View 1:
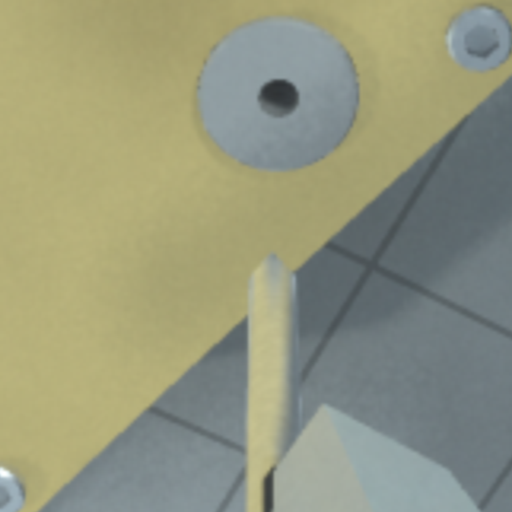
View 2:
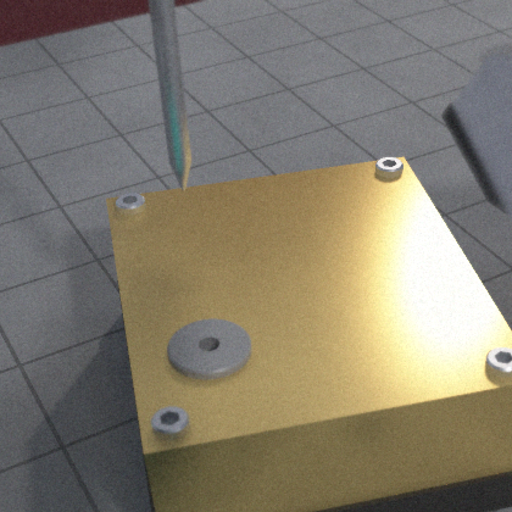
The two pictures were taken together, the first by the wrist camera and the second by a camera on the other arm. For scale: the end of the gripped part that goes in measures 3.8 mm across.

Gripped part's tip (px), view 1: (272, 255)
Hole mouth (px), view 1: (278, 98)
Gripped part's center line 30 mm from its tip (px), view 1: (274, 438)
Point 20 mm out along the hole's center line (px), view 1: (282, 171)
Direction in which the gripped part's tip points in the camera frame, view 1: [-0.06, -0.53, 0.85]
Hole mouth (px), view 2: (209, 344)
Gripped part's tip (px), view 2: (183, 190)
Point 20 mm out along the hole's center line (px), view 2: (198, 259)
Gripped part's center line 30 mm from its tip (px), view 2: (163, 17)
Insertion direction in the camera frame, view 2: [0.01, 0.74, 0.67]
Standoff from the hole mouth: 33.2 mm
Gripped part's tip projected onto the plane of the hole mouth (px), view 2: (202, 337)
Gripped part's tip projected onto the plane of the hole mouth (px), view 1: (268, 119)

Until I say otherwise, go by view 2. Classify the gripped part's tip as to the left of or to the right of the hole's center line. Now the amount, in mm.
Left, 1.0 mm

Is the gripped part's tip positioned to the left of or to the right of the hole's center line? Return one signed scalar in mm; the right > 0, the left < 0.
-1.0

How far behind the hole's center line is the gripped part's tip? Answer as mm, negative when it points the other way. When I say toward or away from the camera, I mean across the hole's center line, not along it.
2.3

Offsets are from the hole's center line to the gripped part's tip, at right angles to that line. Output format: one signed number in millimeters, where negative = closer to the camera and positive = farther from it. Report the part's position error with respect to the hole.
2.3

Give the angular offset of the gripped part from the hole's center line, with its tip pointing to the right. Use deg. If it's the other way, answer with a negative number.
-1

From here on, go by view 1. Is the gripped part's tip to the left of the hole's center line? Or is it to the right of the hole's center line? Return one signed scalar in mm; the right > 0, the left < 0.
-1.1

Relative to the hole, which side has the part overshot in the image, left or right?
Left
